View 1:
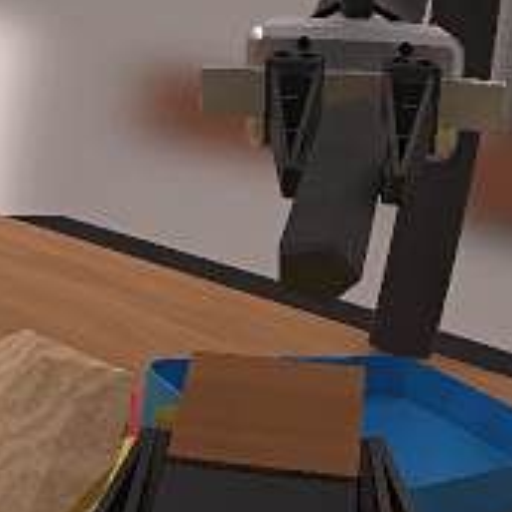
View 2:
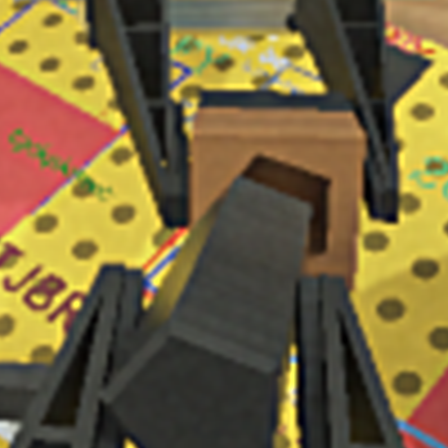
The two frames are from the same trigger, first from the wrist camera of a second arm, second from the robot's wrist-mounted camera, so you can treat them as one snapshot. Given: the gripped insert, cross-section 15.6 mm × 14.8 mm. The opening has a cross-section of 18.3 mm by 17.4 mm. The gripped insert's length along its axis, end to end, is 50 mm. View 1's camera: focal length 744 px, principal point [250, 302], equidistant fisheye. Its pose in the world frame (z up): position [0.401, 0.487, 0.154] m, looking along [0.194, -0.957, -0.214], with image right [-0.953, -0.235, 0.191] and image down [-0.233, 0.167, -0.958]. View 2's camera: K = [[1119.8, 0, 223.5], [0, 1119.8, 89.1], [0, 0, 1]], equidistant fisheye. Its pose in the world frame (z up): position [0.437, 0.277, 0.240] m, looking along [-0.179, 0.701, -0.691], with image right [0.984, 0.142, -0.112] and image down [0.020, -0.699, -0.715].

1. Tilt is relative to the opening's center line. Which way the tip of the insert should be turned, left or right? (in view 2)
It should be turned to the left.
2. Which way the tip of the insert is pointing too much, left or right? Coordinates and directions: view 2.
It points too much to the right.
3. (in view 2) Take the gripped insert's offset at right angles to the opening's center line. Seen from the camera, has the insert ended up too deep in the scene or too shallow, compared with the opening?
Too shallow
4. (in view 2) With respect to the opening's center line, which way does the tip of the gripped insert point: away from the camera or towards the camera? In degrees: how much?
Away, 1 degree
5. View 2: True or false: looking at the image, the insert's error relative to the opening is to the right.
False
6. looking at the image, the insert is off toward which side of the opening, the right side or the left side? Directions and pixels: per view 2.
the left side
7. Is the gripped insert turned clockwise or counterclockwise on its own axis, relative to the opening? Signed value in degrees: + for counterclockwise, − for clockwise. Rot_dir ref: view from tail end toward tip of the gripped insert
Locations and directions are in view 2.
-2
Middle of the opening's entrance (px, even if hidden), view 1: [277, 406]
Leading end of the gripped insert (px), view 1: [314, 276]
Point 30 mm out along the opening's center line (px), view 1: [297, 273]
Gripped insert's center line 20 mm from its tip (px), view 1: [333, 206]
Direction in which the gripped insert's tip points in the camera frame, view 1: [-0.25, 0.70, -0.67]
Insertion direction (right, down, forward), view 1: [-0.14, 0.71, -0.69]
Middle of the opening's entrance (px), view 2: [275, 214]
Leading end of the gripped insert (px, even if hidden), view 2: [254, 236]
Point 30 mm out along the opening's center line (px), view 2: [282, 284]
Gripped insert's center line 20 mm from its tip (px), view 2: [236, 290]
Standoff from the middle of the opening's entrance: 25 mm
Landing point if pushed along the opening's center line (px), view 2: [253, 184]
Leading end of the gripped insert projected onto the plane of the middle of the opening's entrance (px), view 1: [300, 391]
